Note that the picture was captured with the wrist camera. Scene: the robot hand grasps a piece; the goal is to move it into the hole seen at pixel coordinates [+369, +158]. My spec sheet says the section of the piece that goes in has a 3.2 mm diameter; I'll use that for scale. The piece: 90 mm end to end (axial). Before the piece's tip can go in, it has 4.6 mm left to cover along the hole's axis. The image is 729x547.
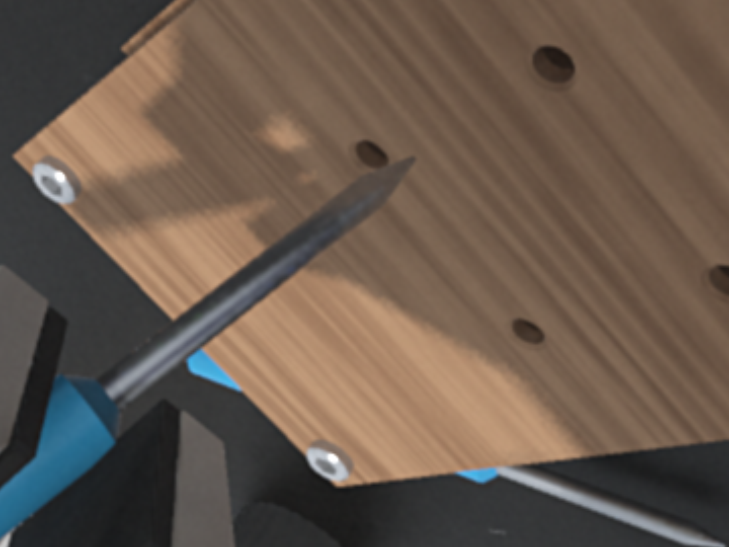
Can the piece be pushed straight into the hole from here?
Not yet. Tilt the piece's rear end 14° to the right and 16° nearer to the camera, pivoting on its tip. Shift the piece 3.1 mm to the left and 9.7 mm further from the camera. Then guide it straight in.

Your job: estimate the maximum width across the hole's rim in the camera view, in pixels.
38 px

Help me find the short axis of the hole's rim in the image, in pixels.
23 px

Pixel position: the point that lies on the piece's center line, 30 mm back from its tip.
x=131, y=377

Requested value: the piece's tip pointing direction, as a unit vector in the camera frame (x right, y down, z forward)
[0.77, -0.60, 0.21]

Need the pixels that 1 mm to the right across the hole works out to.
10.8

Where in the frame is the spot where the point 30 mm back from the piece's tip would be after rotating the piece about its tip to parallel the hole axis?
x=216, y=420

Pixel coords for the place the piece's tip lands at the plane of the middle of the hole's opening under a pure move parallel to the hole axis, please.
x=440, y=124

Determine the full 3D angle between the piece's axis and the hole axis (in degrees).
21°

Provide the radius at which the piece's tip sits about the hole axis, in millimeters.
10.2 mm
